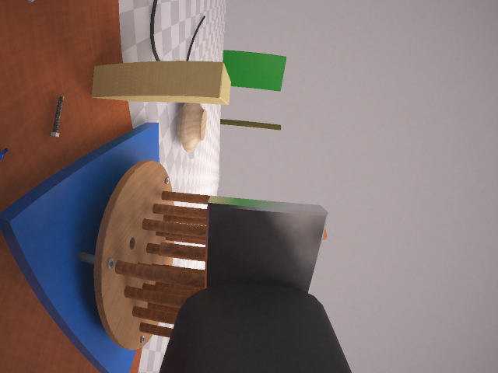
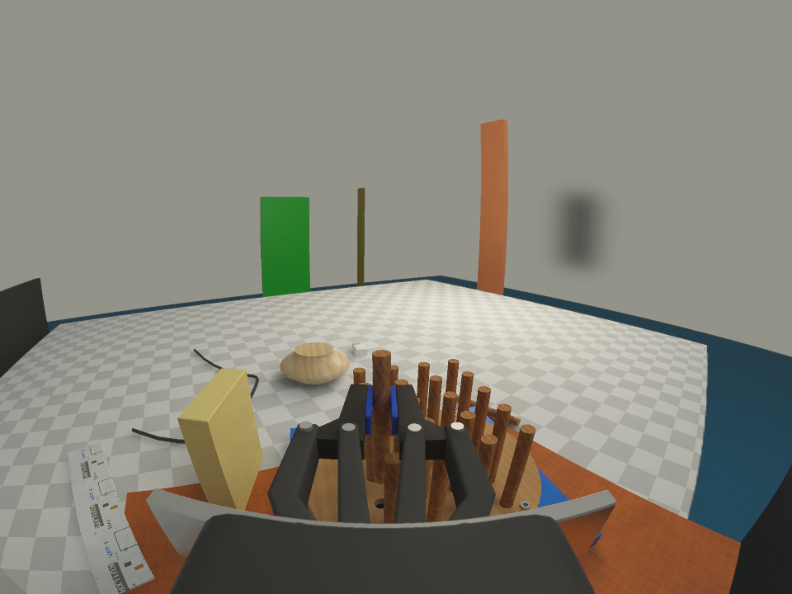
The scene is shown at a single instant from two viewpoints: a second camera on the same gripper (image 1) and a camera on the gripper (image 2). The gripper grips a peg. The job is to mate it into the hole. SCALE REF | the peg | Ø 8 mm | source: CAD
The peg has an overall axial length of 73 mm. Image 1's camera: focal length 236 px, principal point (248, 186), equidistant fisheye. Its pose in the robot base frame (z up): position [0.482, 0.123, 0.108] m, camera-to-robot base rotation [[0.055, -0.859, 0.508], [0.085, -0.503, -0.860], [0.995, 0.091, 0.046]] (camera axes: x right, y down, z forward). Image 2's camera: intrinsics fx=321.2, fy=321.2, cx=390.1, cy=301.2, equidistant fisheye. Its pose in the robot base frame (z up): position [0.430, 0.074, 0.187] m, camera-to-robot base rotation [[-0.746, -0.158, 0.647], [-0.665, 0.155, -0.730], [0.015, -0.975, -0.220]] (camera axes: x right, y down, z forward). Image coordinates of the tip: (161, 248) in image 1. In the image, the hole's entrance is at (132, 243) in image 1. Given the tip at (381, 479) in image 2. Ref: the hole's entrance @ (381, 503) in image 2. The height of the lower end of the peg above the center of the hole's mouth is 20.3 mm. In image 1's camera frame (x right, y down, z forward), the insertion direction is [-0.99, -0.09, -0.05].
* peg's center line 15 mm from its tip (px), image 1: (184, 251)
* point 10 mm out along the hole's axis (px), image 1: (146, 245)
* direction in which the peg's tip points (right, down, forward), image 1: [-1.00, -0.09, -0.04]
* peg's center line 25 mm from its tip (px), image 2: (381, 443)
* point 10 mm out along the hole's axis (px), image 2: (381, 491)
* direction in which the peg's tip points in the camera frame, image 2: [-0.01, 0.98, 0.22]
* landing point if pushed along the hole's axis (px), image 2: (381, 503)
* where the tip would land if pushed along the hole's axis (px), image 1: (132, 243)

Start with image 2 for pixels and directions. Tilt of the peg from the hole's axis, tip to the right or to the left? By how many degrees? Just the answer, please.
0°

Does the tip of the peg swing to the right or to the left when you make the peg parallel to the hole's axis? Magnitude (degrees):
0°
